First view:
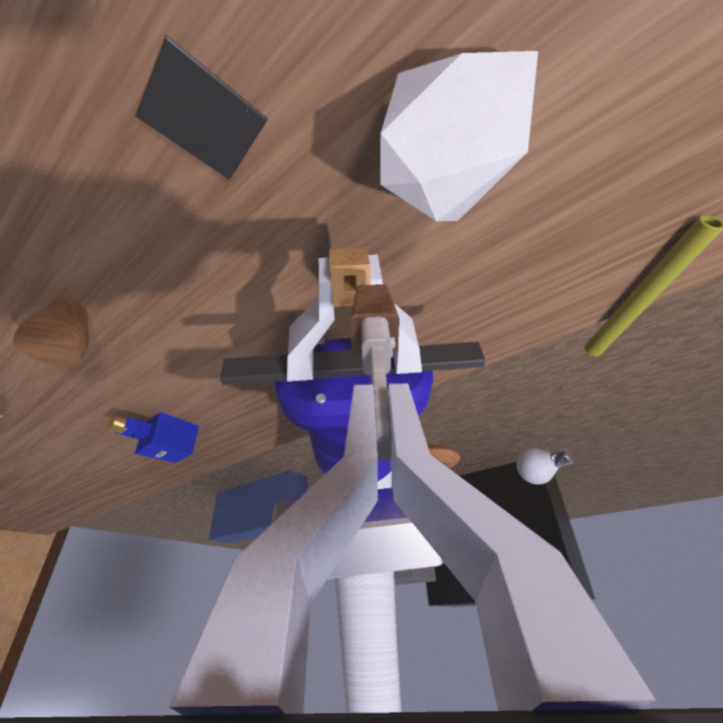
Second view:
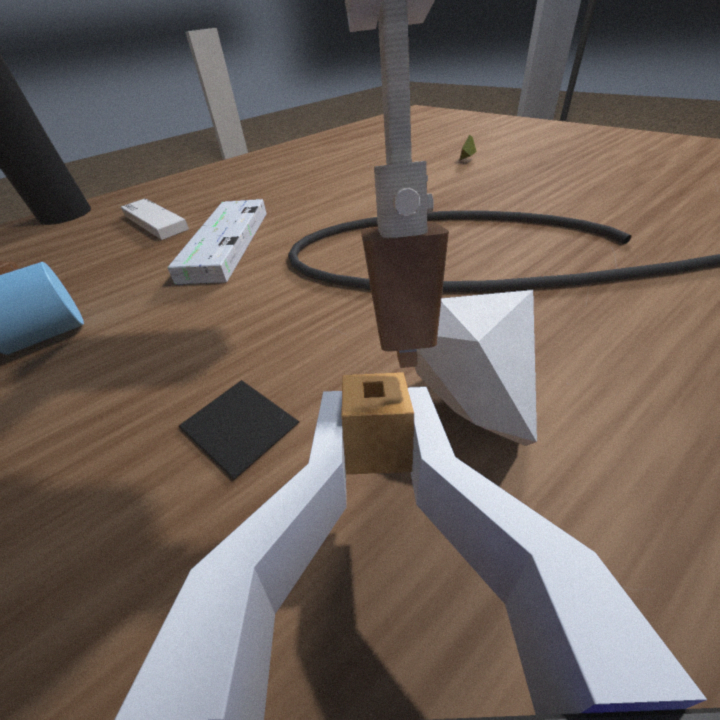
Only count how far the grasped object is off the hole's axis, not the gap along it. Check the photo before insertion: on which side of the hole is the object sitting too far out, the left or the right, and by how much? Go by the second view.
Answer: The right, 7 mm
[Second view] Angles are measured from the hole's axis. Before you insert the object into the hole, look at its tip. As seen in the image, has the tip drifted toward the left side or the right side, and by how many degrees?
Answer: The right side, 3 degrees
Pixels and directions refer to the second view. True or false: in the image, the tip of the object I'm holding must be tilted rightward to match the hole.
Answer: False
